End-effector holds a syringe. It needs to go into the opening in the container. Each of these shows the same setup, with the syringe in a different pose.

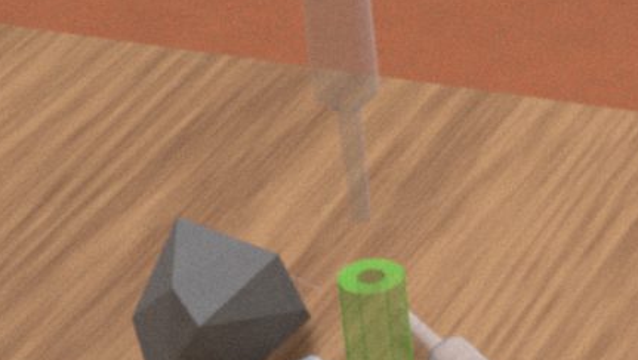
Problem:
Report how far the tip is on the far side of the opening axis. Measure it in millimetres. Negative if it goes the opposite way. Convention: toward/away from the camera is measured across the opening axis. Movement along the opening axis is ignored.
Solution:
1
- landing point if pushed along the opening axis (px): (367, 273)
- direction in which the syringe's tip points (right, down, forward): [0.13, 0.88, 0.46]

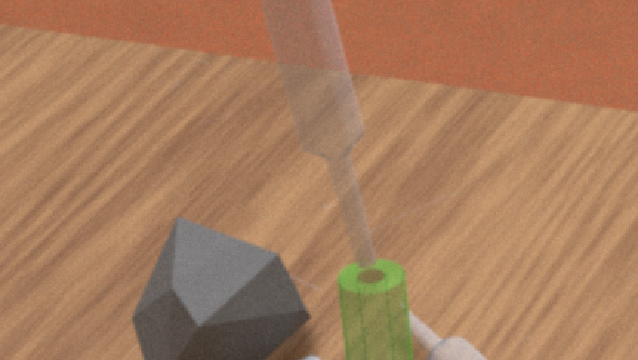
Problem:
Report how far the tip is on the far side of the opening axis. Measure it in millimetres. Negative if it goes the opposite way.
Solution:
2
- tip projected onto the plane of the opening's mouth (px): (367, 270)
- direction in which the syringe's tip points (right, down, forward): [0.26, 0.88, 0.41]

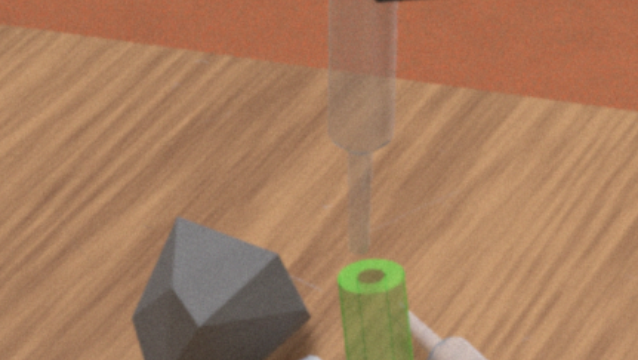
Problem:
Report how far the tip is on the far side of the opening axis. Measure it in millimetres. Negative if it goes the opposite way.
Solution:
0
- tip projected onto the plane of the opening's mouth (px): (361, 276)
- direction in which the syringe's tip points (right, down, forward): [0.02, 0.81, 0.59]

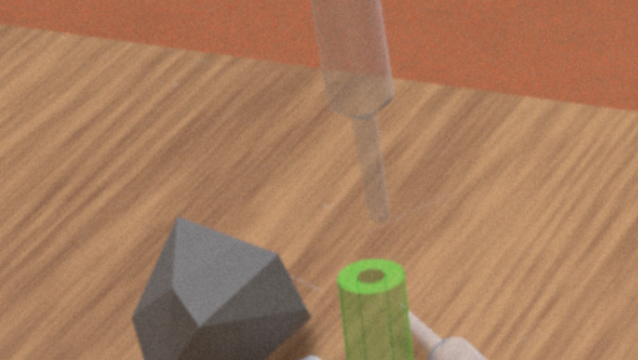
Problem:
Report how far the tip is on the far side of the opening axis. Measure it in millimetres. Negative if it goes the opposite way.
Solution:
-2
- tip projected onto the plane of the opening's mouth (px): (386, 281)
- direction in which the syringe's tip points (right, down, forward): [0.16, 0.82, 0.55]

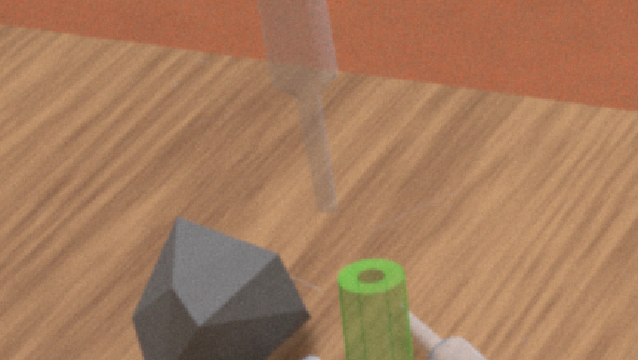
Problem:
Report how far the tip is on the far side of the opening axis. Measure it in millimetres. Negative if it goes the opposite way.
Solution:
-2
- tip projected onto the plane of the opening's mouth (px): (336, 287)
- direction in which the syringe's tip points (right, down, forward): [0.17, 0.90, 0.41]

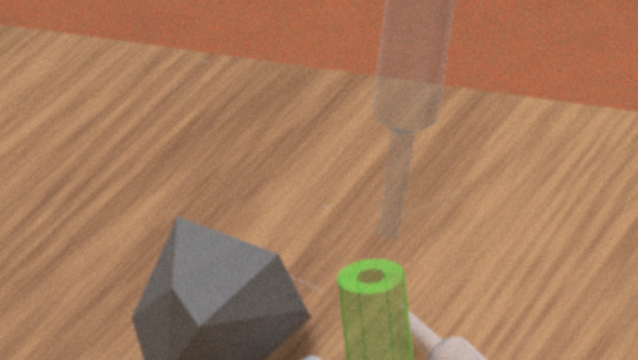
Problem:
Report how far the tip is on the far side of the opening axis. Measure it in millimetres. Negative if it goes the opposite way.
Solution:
1
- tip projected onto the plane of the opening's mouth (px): (392, 271)
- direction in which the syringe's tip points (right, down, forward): [-0.07, 0.84, 0.54]

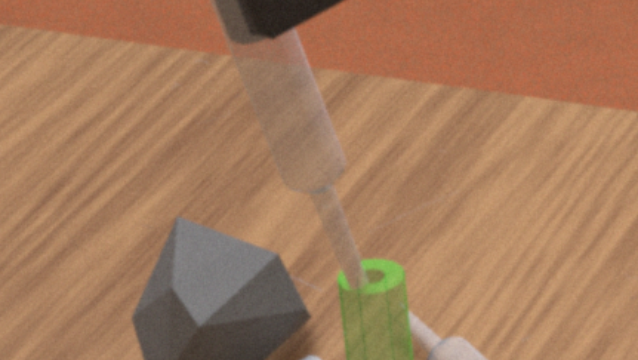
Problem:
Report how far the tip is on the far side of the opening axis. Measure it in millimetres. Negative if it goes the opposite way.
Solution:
-2
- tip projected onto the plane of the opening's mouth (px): (358, 285)
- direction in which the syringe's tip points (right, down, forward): [0.33, 0.78, 0.53]

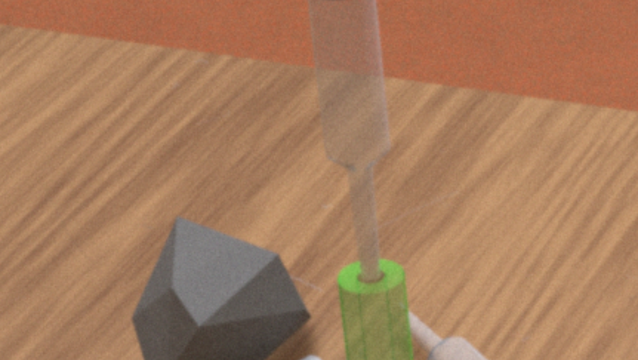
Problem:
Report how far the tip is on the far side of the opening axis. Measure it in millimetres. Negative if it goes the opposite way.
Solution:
0
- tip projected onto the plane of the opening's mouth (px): (371, 276)
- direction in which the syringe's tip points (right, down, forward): [0.12, 0.88, 0.46]
